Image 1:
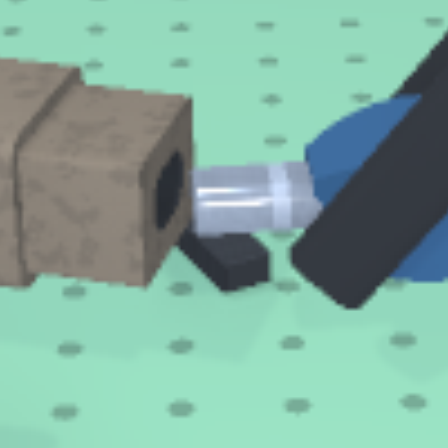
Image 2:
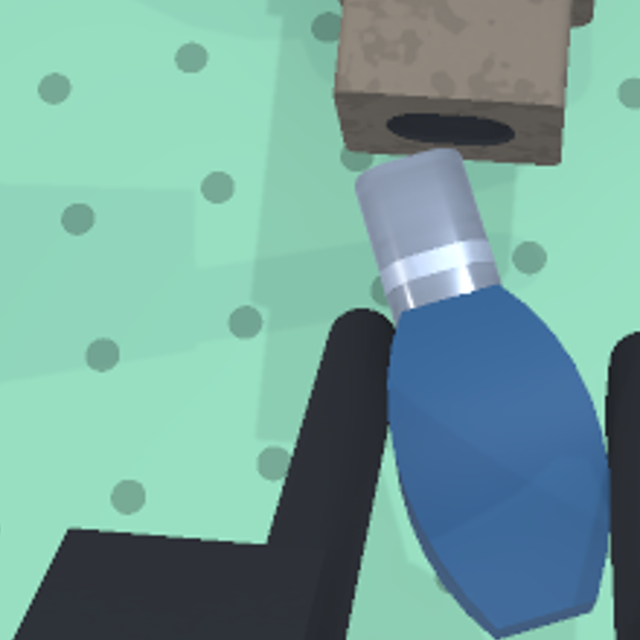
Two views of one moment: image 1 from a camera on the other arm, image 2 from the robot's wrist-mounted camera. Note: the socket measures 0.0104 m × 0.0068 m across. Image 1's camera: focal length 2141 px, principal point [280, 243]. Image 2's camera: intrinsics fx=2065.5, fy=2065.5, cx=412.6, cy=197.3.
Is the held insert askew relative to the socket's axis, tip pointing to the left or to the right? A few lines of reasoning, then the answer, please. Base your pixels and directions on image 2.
Tip at [406, 168]
30 mm back along its center line: [508, 500]
If it were straight, that would be at [374, 514]
The difference has a component of 132.8 px to the right
At about 12.23 px/mm, that's 132.8 / 12.23 = 10.9 mm
Its rear end leans asin(10.9 / 30) = 21° that way, so its tip points to the left
Final answer: left

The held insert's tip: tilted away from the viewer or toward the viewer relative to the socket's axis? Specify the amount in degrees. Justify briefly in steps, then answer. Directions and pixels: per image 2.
If it were straight, the held insert would be seen about 72° from end-on
It's seen about 71° from end-on
Its rear end leans 72 - 71 = 1° toward the viewer, so its tip points away from the viewer
Final answer: away, 1°

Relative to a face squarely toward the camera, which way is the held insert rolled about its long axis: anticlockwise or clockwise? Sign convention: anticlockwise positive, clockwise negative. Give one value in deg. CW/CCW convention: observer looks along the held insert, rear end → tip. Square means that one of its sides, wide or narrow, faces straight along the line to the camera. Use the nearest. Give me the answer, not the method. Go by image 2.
-4

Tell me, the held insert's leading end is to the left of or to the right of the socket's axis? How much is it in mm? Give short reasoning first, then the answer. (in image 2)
Tip at [406, 168], socket at [450, 130]
Gap along the axis ≈ 4.1 mm
Pushed straight in, it lands at [410, 123]
Its miss has a component of 40.2 px to the left
Scale that way ≈ 11.5 px/mm
Offset = 40.2 / 11.5 = 3.5 mm
Final answer: left, 3.5 mm

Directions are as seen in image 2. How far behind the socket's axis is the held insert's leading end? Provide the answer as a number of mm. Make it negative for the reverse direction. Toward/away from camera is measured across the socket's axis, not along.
-0.7

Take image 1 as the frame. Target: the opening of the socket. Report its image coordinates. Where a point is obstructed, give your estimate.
[168, 190]

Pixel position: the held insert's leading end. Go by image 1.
[193, 201]

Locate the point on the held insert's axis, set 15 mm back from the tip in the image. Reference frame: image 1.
[324, 193]

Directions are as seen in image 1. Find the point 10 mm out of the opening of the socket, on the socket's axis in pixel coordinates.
[252, 201]

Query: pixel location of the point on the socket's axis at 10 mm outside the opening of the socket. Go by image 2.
[441, 239]

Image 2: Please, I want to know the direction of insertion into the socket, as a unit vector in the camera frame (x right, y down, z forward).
[0.09, -0.95, 0.30]

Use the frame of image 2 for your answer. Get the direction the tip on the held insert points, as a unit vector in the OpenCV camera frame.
[-0.28, -0.91, 0.31]

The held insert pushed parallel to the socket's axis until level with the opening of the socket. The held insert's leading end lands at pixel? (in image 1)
[159, 197]

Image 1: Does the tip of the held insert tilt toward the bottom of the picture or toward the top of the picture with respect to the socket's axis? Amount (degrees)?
down, 11°
